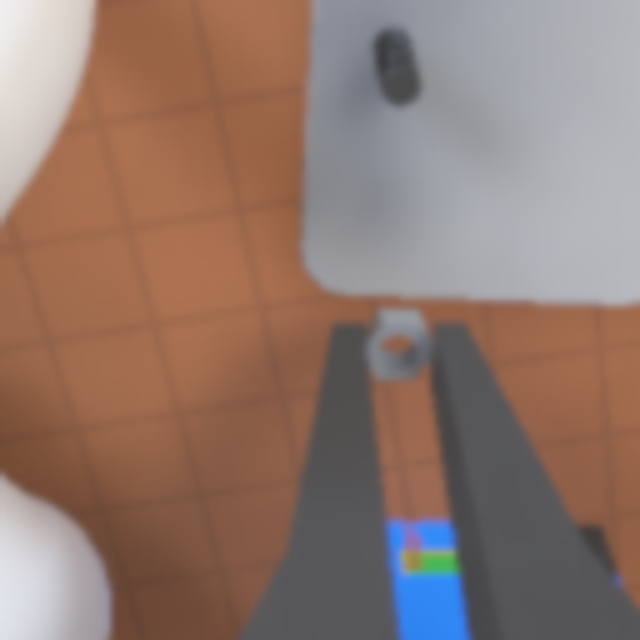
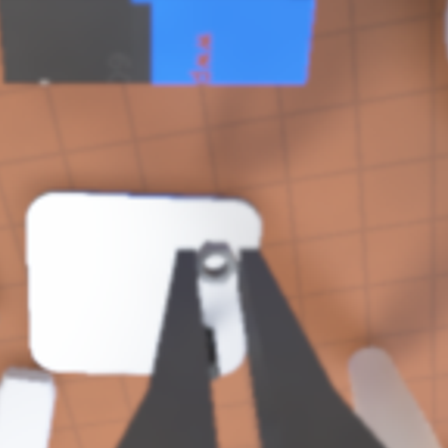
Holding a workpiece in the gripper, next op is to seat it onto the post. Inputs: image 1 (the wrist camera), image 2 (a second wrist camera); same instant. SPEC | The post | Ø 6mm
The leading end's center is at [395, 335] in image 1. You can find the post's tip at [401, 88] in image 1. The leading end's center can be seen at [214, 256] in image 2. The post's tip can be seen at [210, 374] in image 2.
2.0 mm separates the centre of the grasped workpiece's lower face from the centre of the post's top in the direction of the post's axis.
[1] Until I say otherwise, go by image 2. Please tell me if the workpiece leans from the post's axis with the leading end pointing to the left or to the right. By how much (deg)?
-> Can't tell exactly from this view: probably between 23° left and 7° right. I'd look again from closer, or from another side.
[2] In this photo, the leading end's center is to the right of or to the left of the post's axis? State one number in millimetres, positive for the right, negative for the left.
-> 4.6
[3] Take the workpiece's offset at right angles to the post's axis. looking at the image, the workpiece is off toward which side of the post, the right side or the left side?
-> the right side
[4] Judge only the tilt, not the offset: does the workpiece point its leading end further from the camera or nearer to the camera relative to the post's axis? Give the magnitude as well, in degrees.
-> Can't tell exactly from this view: somewhere between 12° nearer and 18° further. I'd look again from closer, or from another side.
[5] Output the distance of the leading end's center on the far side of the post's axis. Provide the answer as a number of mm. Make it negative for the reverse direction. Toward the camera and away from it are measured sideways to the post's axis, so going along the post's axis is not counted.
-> -39.1
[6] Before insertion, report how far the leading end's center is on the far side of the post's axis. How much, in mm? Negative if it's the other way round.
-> -39.1
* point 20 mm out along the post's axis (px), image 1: [413, 144]
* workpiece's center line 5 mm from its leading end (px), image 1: [398, 352]
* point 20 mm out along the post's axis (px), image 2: [215, 425]
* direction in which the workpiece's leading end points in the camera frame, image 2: [0.00, -0.52, 0.85]
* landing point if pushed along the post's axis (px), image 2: [213, 252]
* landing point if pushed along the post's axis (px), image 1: [394, 328]
